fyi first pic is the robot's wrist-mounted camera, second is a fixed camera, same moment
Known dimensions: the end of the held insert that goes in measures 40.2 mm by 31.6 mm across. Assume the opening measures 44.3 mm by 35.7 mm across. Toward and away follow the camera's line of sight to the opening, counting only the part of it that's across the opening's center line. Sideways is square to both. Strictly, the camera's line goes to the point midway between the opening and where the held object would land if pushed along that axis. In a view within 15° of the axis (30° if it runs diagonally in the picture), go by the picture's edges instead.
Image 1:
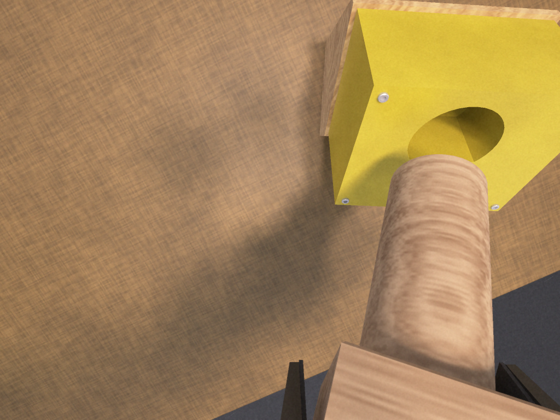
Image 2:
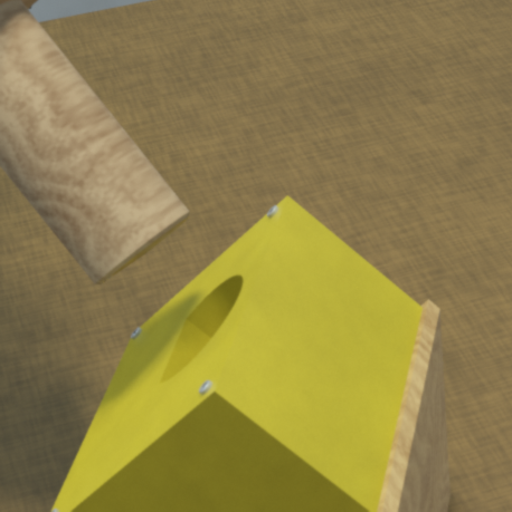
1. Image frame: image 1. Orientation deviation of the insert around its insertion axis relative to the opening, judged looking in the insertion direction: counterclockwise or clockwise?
counterclockwise

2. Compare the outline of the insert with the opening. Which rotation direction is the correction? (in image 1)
Clockwise

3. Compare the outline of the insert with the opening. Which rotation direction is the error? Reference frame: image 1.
Counterclockwise

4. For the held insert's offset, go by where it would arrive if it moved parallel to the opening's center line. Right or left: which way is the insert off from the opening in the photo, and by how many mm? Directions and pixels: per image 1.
Left, 13.1 mm

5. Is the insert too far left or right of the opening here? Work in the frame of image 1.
left

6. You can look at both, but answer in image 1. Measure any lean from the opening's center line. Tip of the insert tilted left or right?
Right

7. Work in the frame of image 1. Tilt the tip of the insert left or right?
Left

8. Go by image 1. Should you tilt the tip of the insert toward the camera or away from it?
toward

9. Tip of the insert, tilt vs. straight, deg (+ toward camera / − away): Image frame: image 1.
-12.7°
